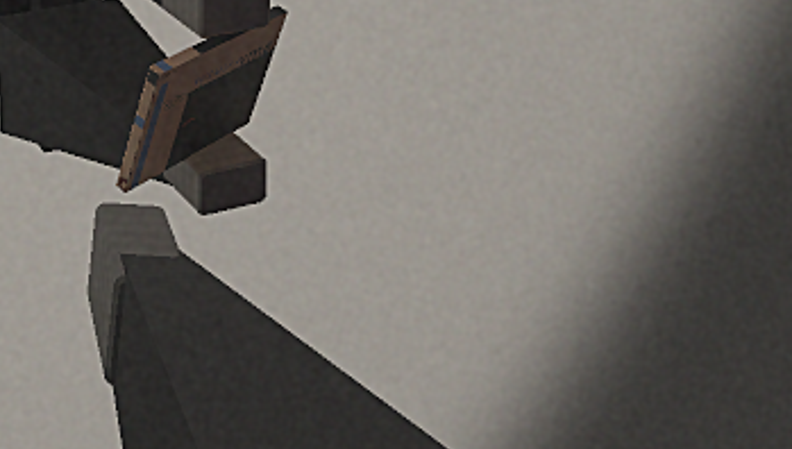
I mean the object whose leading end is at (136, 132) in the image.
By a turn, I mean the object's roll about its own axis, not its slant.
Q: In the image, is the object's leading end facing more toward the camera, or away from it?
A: Toward

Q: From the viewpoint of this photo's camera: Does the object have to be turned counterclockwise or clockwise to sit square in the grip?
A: Counterclockwise

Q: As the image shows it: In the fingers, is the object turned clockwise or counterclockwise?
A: Clockwise
